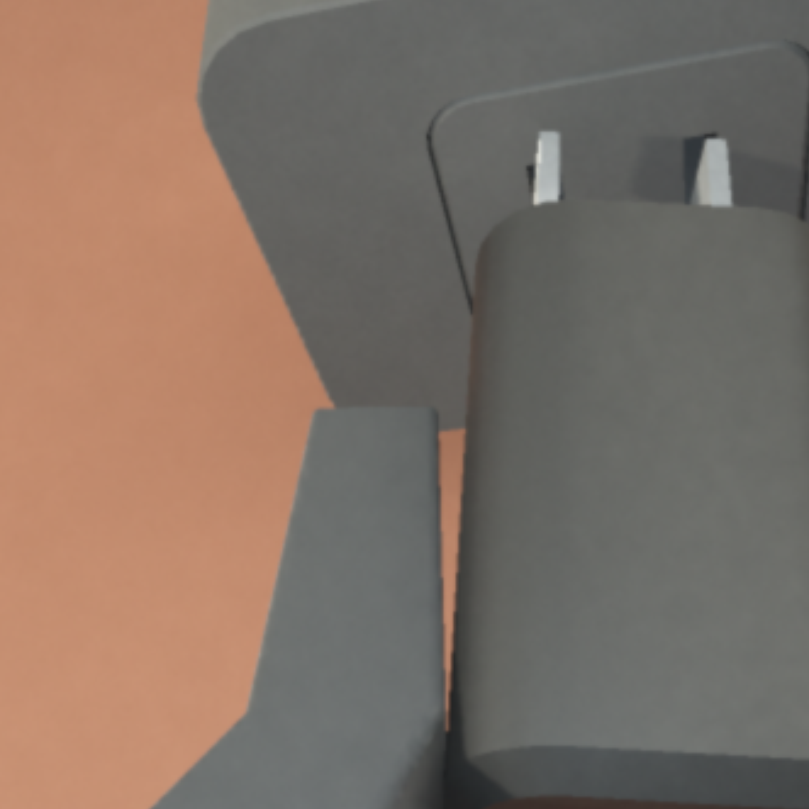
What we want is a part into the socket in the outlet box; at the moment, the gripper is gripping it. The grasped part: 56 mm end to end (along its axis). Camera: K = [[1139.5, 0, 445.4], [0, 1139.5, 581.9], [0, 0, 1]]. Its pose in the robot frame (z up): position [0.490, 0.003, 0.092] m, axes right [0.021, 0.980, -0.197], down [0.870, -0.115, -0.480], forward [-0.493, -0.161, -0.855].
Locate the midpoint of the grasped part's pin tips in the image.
(617, 214)
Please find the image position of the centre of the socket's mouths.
(627, 230)
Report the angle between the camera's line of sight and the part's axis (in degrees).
43°
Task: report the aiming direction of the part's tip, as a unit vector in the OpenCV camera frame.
[0.06, -0.88, 0.48]
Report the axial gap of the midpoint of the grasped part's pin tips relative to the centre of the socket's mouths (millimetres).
3 mm
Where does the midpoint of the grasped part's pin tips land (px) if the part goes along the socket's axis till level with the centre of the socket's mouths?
(614, 191)
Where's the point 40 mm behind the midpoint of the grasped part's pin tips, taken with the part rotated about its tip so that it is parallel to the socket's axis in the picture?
(675, 647)
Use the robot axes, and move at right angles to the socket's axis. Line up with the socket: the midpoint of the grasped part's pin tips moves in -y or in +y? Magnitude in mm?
+y, 1 mm
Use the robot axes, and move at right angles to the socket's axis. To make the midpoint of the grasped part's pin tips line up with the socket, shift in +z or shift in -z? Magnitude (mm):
-z, 5 mm
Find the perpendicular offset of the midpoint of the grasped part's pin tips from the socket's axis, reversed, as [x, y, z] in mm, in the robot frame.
[0.0, 0.8, -4.6]
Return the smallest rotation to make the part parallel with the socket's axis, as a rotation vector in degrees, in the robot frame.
[0, 0, 5]
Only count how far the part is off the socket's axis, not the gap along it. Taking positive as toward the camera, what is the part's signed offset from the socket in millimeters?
+5 mm
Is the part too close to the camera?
Yes.
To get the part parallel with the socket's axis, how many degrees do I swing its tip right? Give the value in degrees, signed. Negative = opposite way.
-5
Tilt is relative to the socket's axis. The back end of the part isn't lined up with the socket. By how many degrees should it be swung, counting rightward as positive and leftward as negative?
+5°
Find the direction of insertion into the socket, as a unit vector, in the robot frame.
[-1.00, 0.00, 0.00]
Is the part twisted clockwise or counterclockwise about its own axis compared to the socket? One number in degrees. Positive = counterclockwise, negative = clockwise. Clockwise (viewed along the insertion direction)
-12
